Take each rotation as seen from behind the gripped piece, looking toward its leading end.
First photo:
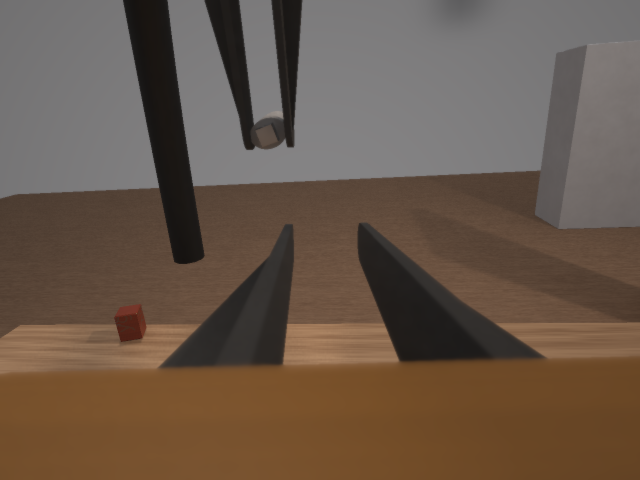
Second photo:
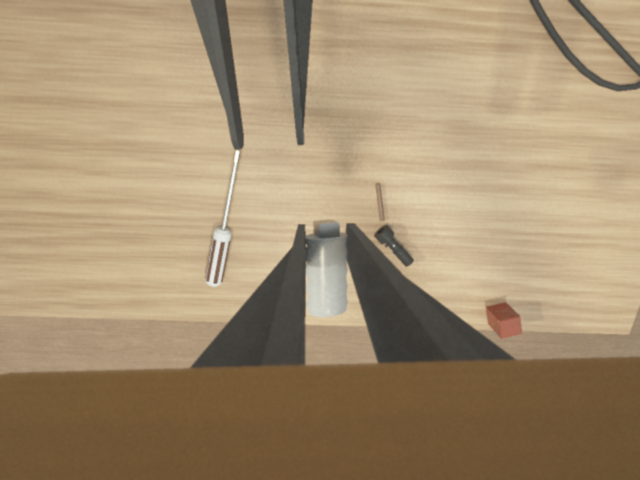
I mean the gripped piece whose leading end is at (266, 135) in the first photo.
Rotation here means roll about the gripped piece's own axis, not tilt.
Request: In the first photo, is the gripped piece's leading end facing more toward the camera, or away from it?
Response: Toward
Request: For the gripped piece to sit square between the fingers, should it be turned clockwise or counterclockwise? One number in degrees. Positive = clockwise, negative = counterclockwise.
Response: -17
